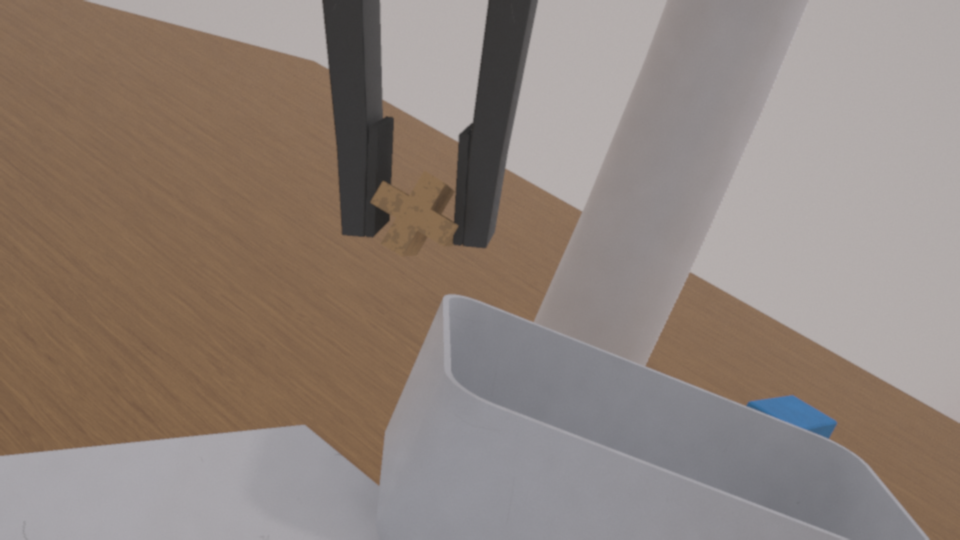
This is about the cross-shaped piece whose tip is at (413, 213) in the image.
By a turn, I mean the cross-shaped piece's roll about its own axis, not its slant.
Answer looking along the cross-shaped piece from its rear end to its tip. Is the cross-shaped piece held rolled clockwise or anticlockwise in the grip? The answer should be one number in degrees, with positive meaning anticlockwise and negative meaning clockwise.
26
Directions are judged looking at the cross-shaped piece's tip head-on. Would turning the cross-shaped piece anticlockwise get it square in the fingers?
Yes
